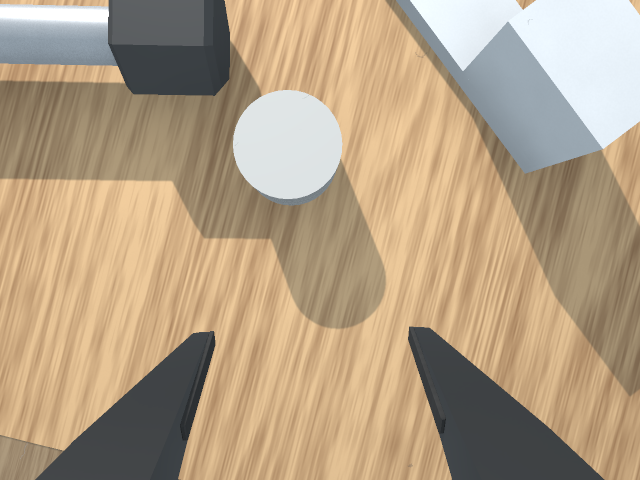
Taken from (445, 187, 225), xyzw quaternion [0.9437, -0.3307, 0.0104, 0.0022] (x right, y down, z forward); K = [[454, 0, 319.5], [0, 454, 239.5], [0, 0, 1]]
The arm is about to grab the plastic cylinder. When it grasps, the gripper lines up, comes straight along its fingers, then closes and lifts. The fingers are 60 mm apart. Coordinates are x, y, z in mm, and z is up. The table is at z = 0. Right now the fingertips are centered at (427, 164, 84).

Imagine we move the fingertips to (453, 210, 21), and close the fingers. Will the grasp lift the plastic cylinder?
No

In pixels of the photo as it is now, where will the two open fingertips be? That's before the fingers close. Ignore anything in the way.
(225, 190) and (359, 188)

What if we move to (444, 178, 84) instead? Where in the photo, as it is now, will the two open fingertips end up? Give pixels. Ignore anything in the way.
(229, 268) and (422, 264)

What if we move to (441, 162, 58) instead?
(263, 303) and (425, 299)

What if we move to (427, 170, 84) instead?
(203, 323) and (397, 318)

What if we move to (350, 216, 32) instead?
(18, 329) and (162, 326)

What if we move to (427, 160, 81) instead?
(225, 345) and (414, 341)

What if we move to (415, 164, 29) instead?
(220, 327) and (360, 324)

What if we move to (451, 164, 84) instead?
(275, 289) and (467, 285)

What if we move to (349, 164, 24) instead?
(104, 419) and (241, 416)
